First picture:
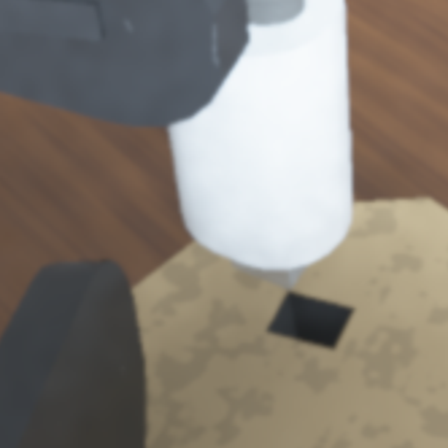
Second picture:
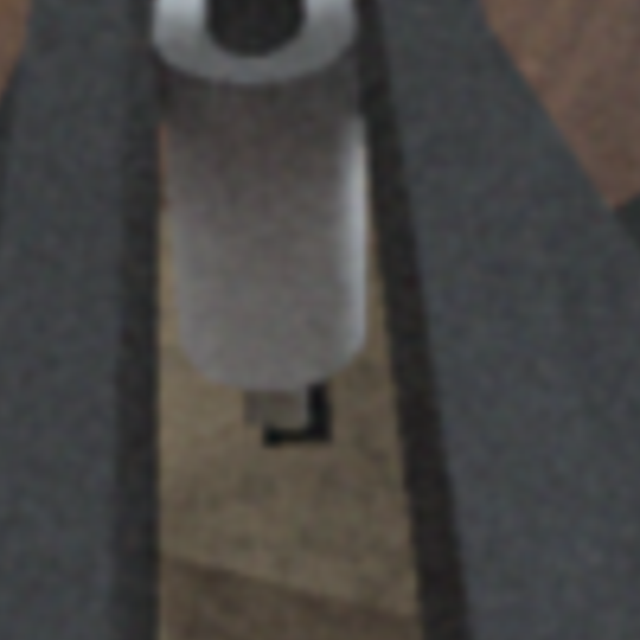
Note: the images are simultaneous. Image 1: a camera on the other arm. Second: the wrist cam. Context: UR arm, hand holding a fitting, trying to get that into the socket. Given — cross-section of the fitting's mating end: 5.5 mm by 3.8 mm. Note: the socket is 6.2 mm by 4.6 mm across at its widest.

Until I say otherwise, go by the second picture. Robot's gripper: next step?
Tilt the fitting's rear end 4° toward the viewer, pivoting on its tip. Turn it 6° anticlockwise, as seen from its rear end. Shift the fitting 1.1 mm to the right and 3.3 mm away from the viewer. Then push it straight in.
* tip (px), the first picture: x=273, y=263
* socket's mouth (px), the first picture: x=310, y=319
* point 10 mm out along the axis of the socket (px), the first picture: x=296, y=240
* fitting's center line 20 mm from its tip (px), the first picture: x=255, y=89
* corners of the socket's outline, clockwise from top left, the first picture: x=287, y=290, x=356, y=308, x=334, y=350, x=264, y=331
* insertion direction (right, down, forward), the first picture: [0.03, 0.70, 0.71]
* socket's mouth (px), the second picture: x=296, y=410
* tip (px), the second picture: x=277, y=398
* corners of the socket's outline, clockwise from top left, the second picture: x=259, y=378, x=328, y=374, x=334, y=443, x=262, y=447
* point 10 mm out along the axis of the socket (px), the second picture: x=291, y=303
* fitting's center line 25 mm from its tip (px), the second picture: x=259, y=75
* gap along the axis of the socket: 4.8 mm
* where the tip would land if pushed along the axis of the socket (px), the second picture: x=280, y=448
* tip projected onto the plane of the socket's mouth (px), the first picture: x=280, y=299
